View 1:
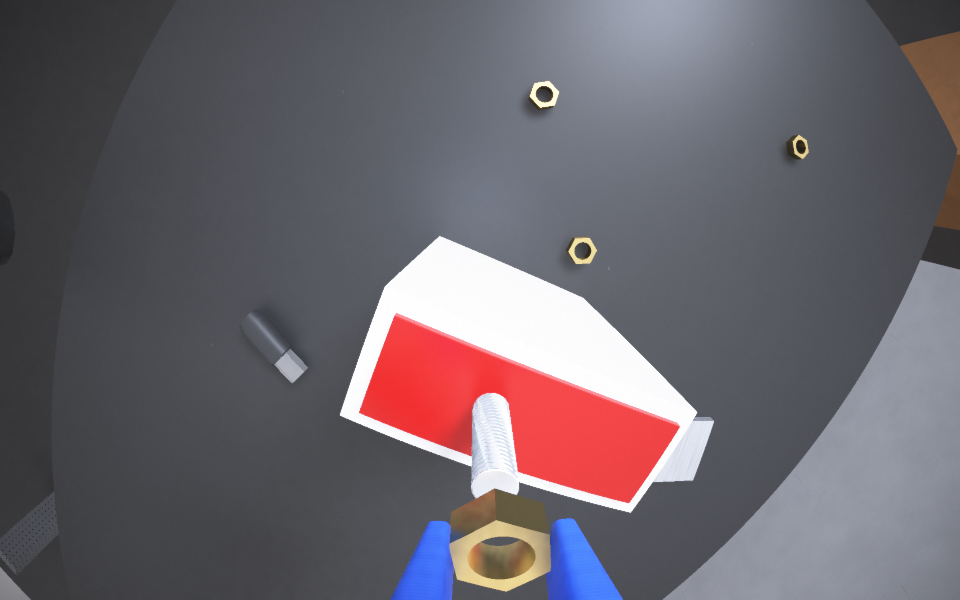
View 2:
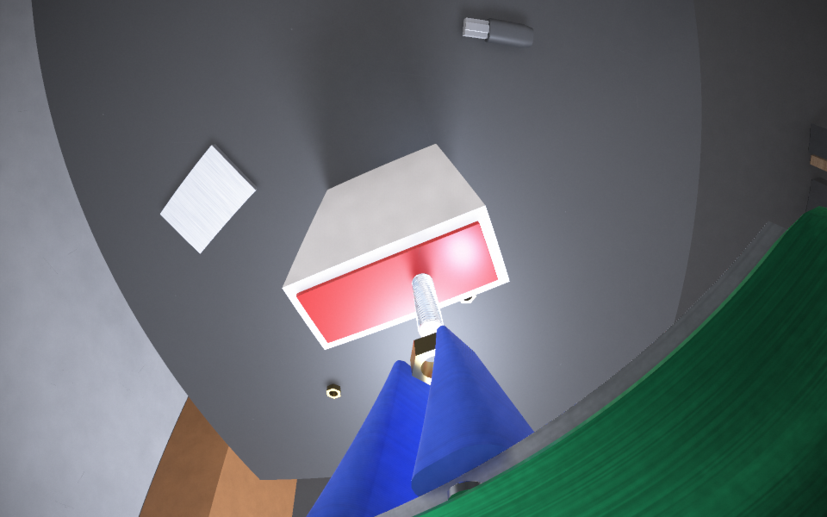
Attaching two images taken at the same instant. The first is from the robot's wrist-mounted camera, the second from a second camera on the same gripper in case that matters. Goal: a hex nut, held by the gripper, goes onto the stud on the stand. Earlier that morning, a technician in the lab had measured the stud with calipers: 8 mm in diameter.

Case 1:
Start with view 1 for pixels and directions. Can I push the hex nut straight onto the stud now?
Yes. It's lined up and straight, so guide it straight on.

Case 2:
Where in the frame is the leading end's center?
x=499, y=525

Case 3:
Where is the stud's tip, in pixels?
x=495, y=488

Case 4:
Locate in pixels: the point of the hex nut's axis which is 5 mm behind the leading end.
x=501, y=549

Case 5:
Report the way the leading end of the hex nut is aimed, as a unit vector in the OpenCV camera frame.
[0.00, -0.23, 0.97]

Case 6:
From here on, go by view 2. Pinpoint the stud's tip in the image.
x=431, y=330

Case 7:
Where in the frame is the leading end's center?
x=434, y=350

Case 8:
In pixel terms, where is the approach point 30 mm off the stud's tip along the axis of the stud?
x=445, y=407

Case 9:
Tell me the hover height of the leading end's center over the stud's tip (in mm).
8.9

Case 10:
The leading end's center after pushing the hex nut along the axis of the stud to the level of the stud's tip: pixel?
x=430, y=331

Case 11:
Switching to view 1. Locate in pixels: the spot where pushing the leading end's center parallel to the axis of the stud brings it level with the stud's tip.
x=497, y=488

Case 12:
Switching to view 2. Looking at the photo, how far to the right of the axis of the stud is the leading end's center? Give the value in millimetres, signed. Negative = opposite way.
-0.3

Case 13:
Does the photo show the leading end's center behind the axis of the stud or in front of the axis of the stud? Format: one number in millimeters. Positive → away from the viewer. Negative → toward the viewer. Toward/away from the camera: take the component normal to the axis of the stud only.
0.2
